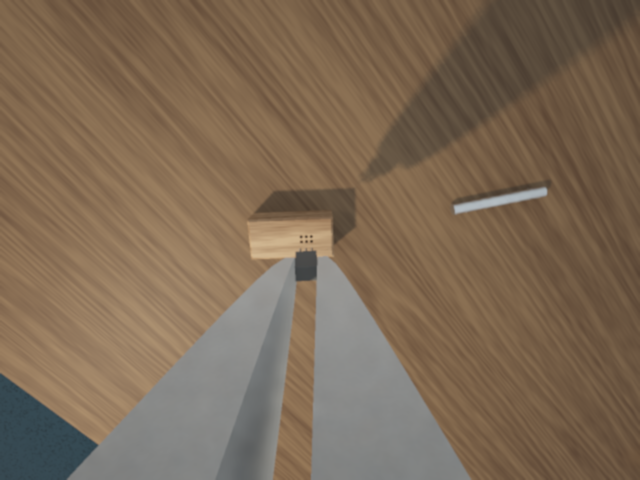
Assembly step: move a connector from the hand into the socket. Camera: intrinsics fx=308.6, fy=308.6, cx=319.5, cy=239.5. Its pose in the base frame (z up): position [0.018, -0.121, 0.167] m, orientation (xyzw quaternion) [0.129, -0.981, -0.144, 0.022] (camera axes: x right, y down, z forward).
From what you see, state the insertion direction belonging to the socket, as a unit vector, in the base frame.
[0.00, 0.00, -1.00]

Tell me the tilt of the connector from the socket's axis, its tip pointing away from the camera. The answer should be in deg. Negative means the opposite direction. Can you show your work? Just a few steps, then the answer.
If it were straight, the connector would be seen about 19° from end-on
It's seen about 22° from end-on
Its tail end leans 22 - 19 = 3° farther from the camera, so its tip points closer to the camera
=> -3

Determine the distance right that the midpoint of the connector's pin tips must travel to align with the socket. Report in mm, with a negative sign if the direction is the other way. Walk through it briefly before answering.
Tip at (306, 251), socket at (306, 239)
Gap along the axis ≈ 20.4 mm
Pushed straight in, it lands at (307, 238)
Its miss has a component of 1.1 px right
Scale that way ≈ 1.98 px/mm
Offset = 1.1 / 1.98 = 0.6 mm
=> -0.6

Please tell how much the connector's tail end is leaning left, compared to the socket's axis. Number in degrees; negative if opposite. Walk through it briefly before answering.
Tip at (306, 251)
20 mm back along its center line: (306, 271)
If it were straight, that would be at (304, 268)
The difference has a component of 2.7 px right
At about 2.63 px/mm, that's 2.7 / 2.63 = 1.0 mm
Its tail end leans asin(1.0 / 20) = 3° that way, so its tip points left
=> -3

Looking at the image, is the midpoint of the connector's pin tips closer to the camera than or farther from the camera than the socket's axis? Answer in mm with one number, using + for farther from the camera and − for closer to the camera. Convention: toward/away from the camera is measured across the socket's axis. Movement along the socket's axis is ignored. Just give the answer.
-0.4

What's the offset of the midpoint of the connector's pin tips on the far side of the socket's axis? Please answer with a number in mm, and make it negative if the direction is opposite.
-0.4

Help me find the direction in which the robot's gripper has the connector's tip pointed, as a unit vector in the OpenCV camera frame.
[-0.05, -0.34, 0.94]

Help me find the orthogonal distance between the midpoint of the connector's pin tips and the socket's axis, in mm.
0.7 mm
